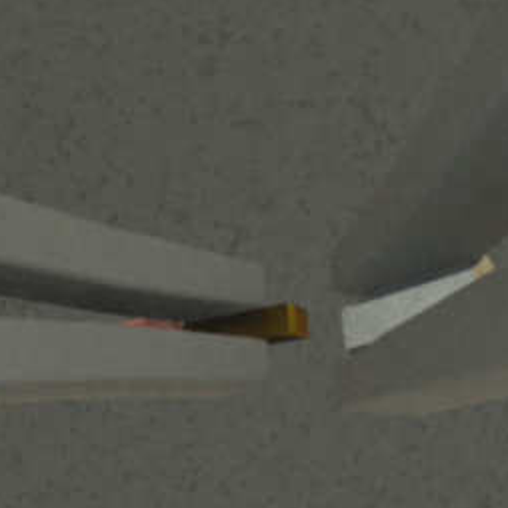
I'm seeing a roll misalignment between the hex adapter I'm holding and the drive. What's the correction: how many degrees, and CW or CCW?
27° CCW

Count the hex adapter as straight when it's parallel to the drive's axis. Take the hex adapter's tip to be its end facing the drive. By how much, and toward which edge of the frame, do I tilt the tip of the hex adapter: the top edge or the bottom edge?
5° toward the top edge

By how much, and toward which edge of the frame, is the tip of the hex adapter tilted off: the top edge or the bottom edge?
5° toward the bottom edge

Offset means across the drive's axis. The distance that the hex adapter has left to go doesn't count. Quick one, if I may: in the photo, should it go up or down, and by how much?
Up, 5.0 mm

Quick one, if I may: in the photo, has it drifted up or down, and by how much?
Down, 5.0 mm

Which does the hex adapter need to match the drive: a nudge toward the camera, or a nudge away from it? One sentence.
It needs a nudge toward the camera.

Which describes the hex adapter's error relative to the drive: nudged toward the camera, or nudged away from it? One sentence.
It's nudged away from the camera.

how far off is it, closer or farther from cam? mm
farther, 5.9 mm

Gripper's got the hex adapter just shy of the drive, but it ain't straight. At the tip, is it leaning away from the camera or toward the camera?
Away
